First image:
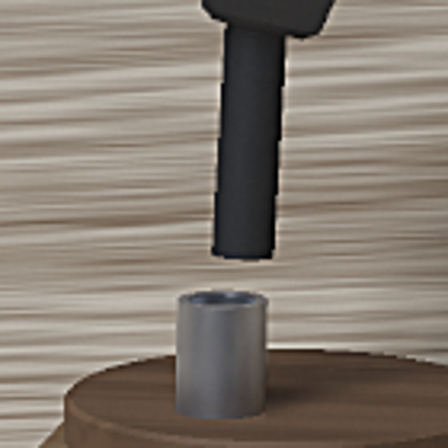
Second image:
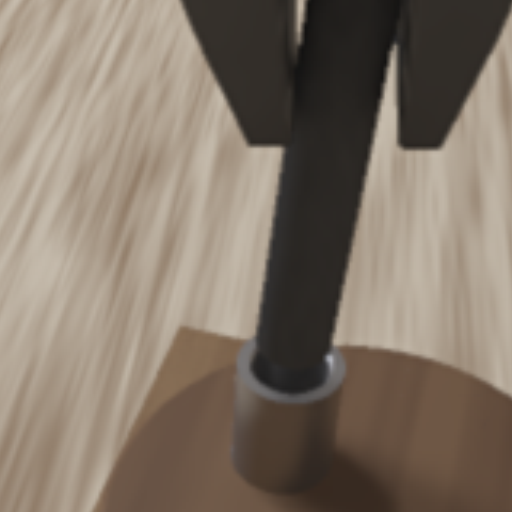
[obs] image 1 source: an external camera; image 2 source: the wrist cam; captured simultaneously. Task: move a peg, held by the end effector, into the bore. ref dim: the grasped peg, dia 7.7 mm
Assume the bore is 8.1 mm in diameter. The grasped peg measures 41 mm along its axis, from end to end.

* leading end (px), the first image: (242, 255)
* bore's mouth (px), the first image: (222, 299)
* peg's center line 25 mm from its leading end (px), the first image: (254, 52)
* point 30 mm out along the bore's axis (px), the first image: (227, 56)
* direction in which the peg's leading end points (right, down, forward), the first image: [-0.06, 1.00, -0.02]
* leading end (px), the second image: (293, 341)
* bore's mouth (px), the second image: (291, 364)
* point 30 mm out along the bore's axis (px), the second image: (317, 117)
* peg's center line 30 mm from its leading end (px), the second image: (338, 87)
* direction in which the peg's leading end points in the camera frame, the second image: [-0.16, 0.75, 0.64]
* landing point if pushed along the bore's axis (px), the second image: (289, 380)
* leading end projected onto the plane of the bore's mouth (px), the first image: (241, 299)
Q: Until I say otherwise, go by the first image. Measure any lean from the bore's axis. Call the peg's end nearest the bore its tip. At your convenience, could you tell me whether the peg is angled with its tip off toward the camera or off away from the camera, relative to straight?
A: Toward
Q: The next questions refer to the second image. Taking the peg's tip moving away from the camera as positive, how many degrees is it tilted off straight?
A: 2°
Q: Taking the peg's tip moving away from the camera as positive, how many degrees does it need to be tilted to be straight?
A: -2°
